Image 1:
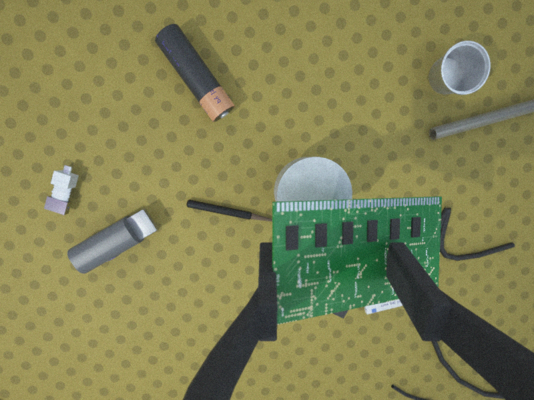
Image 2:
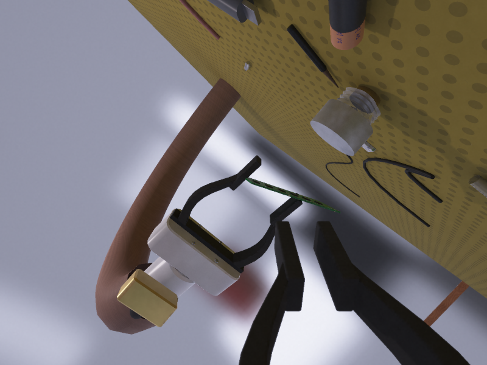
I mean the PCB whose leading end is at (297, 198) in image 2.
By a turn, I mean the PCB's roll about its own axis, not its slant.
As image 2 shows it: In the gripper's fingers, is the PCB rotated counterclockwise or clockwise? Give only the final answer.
Counterclockwise
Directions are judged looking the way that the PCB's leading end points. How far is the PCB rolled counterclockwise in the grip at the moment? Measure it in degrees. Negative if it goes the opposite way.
-23
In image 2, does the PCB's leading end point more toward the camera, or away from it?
Toward
